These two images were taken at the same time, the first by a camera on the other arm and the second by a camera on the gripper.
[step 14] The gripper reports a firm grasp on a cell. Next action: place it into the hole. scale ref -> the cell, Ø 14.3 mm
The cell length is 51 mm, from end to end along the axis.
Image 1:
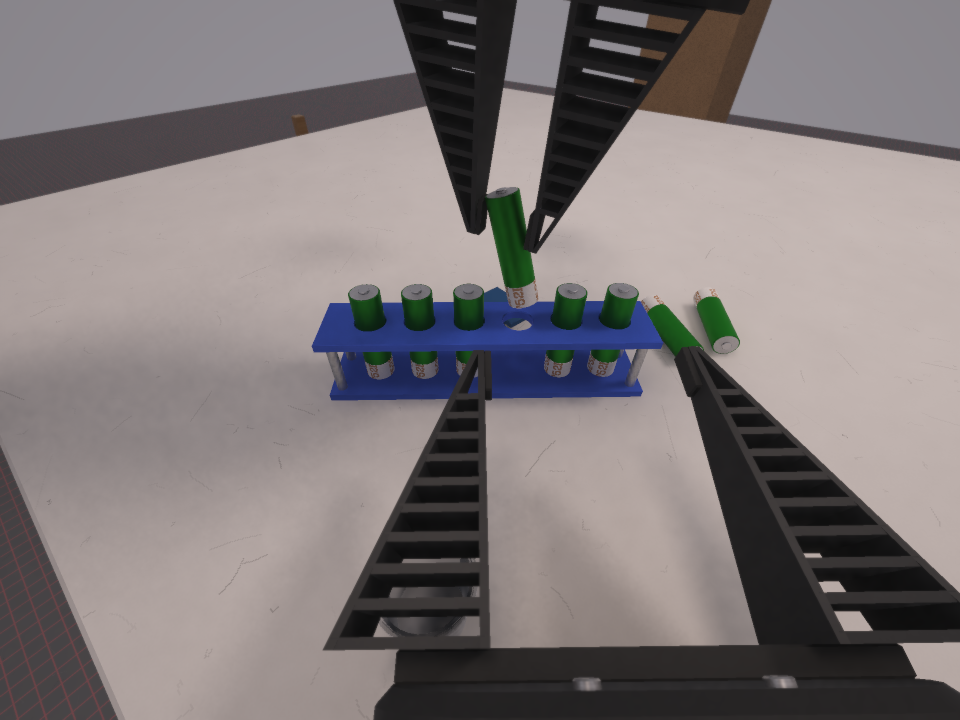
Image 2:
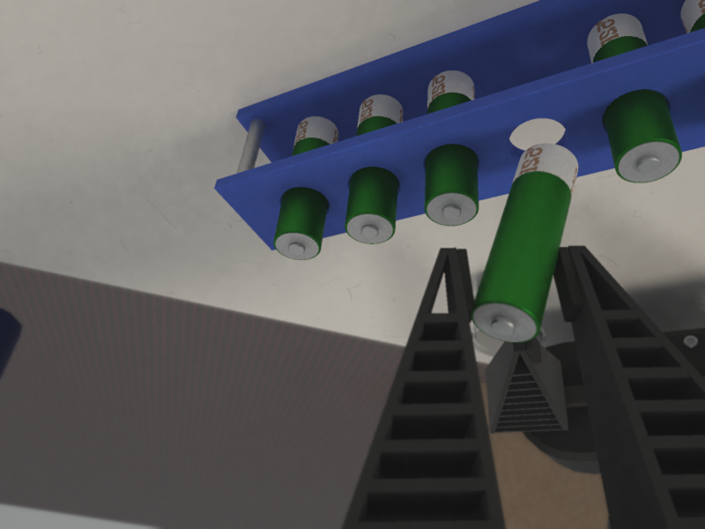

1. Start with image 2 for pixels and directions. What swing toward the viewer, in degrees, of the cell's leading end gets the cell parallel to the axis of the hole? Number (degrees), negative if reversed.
7

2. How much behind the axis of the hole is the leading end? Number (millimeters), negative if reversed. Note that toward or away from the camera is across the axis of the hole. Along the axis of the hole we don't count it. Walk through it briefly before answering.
Image 2: leading end at (548, 164), hole at (537, 141)
Image 1: leading end at (523, 301), hole at (517, 320)
Let g be the gap along the axis, d the offset away from image 2's camera, and s the offset to the right in image 2
s ≈ 1.9 mm
In image 2 it looks 6.2 mm out along the axis: 0.69 g + 0.73 d - 0.01 s = 6.2
In image 1 it looks 9.1 mm out along the axis: 0.8 g - 0.6 d + 0.02 s = 9.1
Solving: g = 10.4 mm, d = -1.3 mm
=> -1.3

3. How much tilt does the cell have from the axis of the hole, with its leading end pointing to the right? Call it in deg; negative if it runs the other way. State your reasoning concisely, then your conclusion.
Leading end at (548, 164)
50 mm back along its center line: (504, 323)
If it were straight, that would be at (572, 339)
The difference has a component of 65.0 px to the left
At about 5.09 px/mm, that's 65.0 / 5.09 = 12.8 mm
Its tail end leans asin(12.8 / 50) = 15° that way, so its leading end points to the right
=> 15
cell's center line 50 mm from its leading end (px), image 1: (502, 192)
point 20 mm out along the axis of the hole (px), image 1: (521, 285)
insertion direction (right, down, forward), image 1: [-0.01, 0.73, 0.68]
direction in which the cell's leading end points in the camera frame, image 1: [0.23, 0.79, 0.56]
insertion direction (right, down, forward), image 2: [0.09, -0.81, 0.58]
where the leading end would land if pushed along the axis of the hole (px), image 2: (544, 136)
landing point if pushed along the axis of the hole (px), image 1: (521, 318)
